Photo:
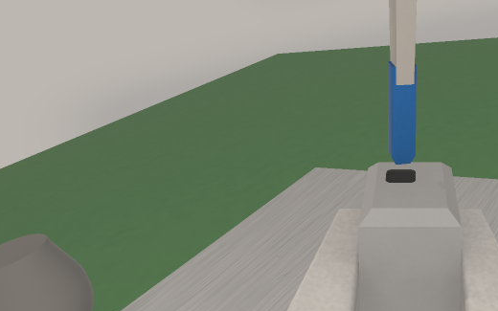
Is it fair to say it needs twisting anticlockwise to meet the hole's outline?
No
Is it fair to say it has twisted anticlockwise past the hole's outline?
Yes
